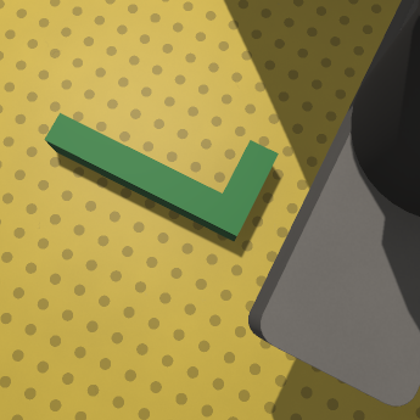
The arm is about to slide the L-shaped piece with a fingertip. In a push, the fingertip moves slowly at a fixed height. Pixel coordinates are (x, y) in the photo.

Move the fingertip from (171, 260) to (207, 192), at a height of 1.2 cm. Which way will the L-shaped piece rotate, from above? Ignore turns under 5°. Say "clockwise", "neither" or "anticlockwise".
anticlockwise
